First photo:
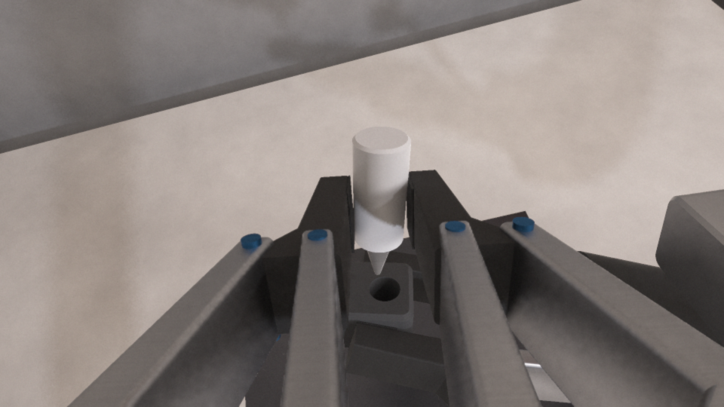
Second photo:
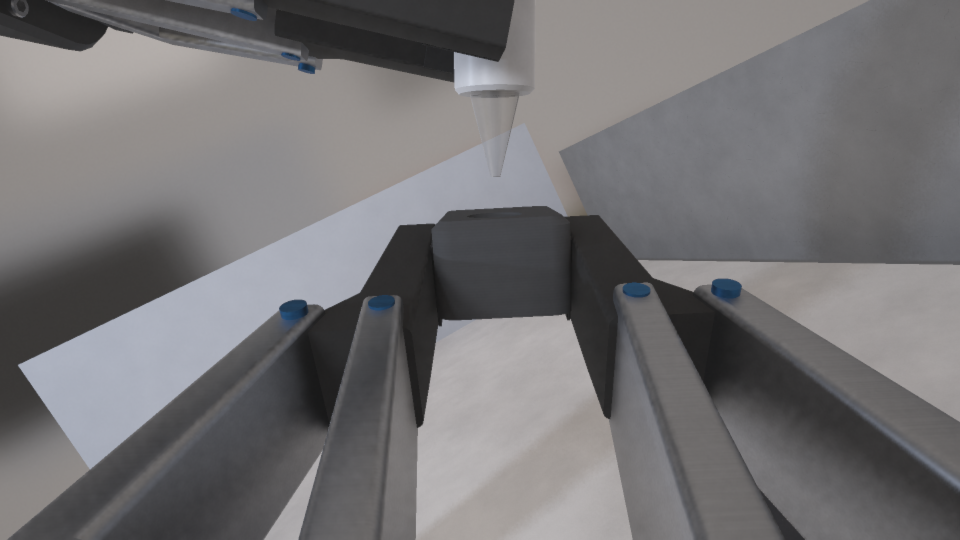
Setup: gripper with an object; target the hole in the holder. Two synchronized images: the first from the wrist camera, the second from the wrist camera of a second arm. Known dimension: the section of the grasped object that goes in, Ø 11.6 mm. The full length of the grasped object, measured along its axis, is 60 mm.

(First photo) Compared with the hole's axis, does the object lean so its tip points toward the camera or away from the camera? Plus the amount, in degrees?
Toward, 2.1 degrees
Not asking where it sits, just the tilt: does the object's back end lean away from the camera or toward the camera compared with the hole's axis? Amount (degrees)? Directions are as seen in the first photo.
Away, 2.1 degrees
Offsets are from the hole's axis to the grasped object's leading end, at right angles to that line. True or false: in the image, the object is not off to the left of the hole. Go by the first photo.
False
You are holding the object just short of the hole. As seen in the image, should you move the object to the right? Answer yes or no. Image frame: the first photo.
Yes
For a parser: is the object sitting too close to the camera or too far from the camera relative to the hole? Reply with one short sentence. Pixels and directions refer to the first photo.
It is too far from the camera.
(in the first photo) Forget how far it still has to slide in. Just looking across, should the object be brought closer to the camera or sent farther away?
closer
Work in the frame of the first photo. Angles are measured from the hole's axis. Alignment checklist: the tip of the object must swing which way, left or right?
right
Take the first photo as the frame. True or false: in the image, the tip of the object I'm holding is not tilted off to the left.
False
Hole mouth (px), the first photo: (384, 288)
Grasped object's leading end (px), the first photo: (377, 272)
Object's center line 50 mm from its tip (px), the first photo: (380, 165)
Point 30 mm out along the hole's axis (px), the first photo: (384, 235)
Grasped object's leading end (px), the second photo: (495, 176)
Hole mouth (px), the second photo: (494, 214)
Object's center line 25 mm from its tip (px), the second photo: (494, 65)
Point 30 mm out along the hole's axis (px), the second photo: (488, 82)
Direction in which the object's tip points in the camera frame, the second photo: [0.01, 0.97, 0.24]
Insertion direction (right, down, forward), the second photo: [0.05, 0.98, 0.20]
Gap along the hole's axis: 8.9 mm
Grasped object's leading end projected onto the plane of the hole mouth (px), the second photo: (497, 213)
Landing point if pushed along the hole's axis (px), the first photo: (377, 287)
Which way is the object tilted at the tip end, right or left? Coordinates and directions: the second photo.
Left
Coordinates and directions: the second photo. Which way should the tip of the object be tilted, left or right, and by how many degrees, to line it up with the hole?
Right, 2.2 degrees
